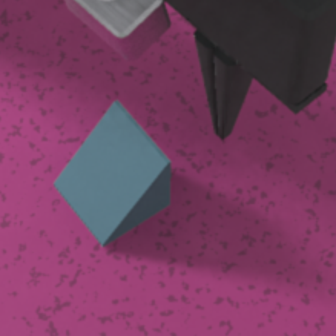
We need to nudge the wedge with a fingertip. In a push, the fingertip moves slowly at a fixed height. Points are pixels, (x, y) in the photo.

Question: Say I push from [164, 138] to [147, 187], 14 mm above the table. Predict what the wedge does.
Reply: It slides, and turns clockwise by about 25° (seen from above).
